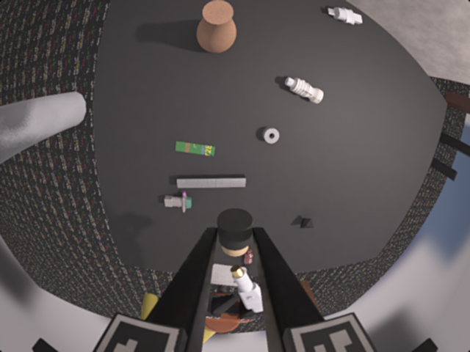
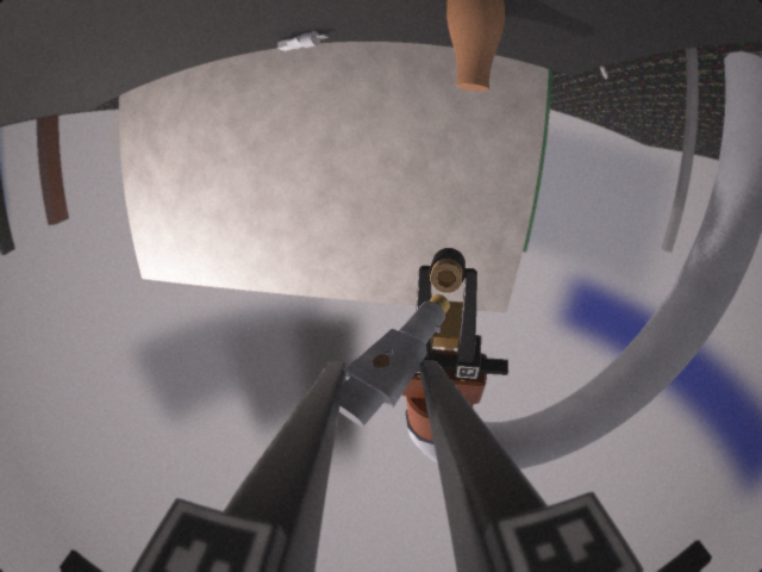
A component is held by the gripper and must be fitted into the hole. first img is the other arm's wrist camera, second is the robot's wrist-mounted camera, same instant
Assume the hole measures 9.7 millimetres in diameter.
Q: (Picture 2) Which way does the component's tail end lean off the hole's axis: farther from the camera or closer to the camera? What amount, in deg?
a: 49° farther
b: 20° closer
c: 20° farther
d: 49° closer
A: c
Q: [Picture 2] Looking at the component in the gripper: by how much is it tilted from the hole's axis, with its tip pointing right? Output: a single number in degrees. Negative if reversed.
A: 21
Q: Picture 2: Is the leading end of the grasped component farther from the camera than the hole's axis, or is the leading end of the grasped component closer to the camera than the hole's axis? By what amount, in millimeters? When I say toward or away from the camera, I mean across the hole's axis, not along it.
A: 1.7 mm closer
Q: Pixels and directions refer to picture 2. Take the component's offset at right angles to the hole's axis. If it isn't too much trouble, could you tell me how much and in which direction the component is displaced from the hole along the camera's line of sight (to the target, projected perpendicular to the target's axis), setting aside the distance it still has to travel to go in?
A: 1.7 mm toward the camera
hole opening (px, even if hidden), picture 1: (235, 245)
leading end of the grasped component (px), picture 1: (235, 268)
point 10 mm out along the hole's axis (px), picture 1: (235, 254)
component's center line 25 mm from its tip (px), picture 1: (246, 287)
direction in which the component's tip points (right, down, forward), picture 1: [-0.40, -0.90, -0.19]
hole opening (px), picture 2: (446, 278)
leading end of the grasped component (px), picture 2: (441, 301)
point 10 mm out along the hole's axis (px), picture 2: (444, 286)
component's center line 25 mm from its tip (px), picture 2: (408, 341)
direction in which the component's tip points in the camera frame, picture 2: [0.61, -0.57, 0.56]
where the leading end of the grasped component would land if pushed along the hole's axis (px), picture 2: (446, 275)
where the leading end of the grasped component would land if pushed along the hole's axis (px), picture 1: (235, 243)
